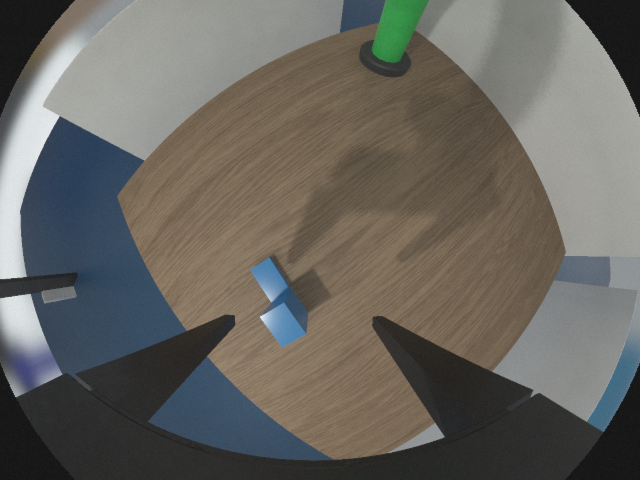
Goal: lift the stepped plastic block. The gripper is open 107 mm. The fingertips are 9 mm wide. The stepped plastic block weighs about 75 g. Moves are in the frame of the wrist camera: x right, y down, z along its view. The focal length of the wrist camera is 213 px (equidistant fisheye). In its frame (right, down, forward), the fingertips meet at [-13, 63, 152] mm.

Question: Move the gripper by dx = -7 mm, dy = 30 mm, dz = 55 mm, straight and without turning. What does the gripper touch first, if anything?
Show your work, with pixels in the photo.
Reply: Path of the gripper's tip: [302, 323] to [300, 329]
Height above the table: 103 mm to 46 mm
Nothing is in the way.
Answer: Nothing

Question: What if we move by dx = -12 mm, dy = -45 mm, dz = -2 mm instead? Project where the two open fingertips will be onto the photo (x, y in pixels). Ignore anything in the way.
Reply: [216, 263] and [358, 264]

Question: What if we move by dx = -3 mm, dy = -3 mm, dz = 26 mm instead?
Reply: [242, 306] and [361, 308]

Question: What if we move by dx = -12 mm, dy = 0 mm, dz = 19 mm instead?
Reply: [230, 311] and [353, 314]

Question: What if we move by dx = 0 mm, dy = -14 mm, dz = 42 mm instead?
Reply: [250, 291] and [362, 291]

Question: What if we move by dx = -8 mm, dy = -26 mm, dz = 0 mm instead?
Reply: [223, 287] and [363, 289]

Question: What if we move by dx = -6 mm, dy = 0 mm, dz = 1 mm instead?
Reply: [229, 318] and [364, 321]

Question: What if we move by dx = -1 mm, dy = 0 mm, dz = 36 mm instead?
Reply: [247, 306] and [361, 307]

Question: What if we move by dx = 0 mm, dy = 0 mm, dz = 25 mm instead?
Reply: [245, 310] and [365, 311]
